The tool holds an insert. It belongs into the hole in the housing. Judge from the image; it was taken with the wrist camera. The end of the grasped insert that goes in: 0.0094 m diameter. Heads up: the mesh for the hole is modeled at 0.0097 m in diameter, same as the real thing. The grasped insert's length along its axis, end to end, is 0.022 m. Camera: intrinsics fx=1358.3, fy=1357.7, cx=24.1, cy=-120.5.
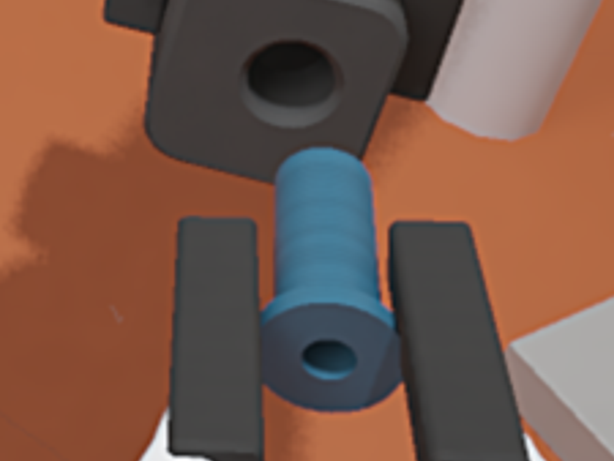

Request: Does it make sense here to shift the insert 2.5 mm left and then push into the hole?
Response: Not yet. Swing the insert's tail end 2° towards the camera, pivoting on its tip. Then make that move, and guide it straight in.
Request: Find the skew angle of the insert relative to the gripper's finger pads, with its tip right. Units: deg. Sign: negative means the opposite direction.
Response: +2
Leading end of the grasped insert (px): [323, 186]
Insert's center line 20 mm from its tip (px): [328, 339]
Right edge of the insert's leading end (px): [372, 186]
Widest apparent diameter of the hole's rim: 89 px
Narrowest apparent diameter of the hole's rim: 74 px
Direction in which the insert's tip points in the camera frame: [0.17, -0.46, 0.87]
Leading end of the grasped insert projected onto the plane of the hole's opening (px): [314, 82]
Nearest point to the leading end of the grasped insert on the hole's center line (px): [297, 187]
